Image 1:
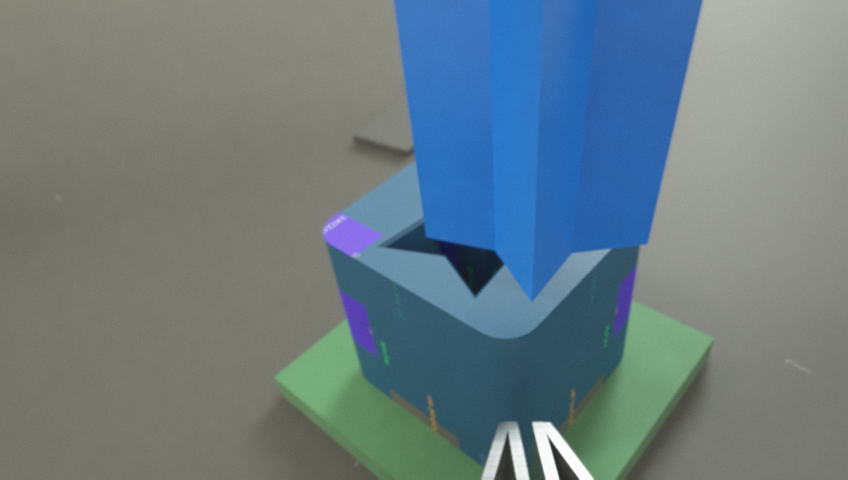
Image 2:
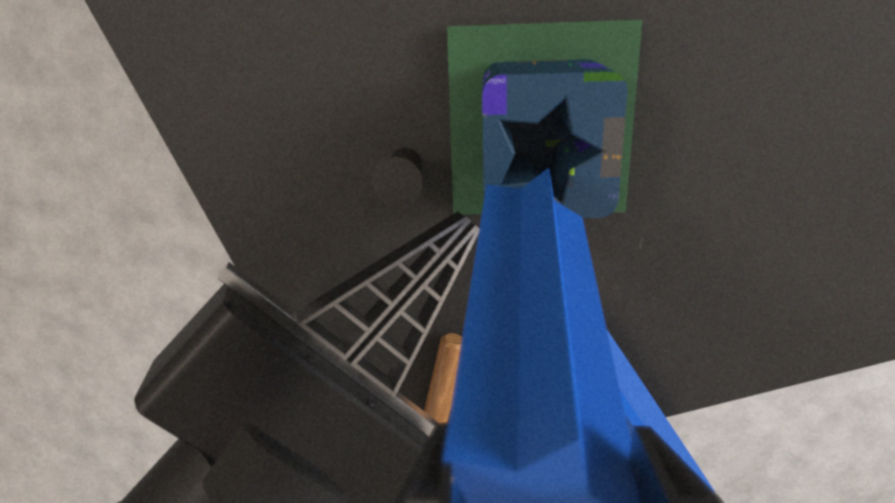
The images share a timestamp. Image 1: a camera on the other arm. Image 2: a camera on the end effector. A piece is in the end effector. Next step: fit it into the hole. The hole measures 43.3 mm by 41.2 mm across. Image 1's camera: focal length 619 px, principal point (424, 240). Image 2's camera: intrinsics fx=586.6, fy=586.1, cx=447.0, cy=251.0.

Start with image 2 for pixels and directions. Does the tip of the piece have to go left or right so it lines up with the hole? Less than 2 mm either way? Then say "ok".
right

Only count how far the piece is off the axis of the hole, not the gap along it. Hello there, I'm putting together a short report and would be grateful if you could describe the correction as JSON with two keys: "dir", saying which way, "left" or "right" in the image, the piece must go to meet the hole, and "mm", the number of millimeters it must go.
{"dir": "right", "mm": 13.3}

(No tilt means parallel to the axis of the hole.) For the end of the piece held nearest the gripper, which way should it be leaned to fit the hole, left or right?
right

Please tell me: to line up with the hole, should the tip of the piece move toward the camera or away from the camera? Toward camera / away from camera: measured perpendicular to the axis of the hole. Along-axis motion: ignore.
toward

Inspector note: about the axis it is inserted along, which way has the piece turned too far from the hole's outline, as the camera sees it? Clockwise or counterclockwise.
clockwise

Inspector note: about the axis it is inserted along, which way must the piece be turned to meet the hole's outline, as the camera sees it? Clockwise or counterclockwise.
counterclockwise

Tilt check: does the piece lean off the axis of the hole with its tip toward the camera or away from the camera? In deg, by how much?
toward, 3°

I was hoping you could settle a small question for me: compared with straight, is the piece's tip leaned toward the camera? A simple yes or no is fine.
Yes

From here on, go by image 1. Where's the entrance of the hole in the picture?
(479, 224)

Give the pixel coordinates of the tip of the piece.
(534, 216)

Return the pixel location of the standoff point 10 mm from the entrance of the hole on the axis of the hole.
(477, 189)

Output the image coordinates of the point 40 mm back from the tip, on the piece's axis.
(542, 13)

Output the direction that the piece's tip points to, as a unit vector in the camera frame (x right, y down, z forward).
[0.10, 0.70, 0.71]

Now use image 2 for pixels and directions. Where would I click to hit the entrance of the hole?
(546, 153)

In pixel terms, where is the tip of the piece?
(528, 215)

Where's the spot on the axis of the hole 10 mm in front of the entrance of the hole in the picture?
(548, 159)

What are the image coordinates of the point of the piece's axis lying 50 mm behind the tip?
(529, 277)

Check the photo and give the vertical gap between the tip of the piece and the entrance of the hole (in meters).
0.0167 m

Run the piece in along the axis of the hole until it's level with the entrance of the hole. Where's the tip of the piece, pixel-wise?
(525, 201)

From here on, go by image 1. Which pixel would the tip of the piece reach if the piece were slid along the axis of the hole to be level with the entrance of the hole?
(533, 279)
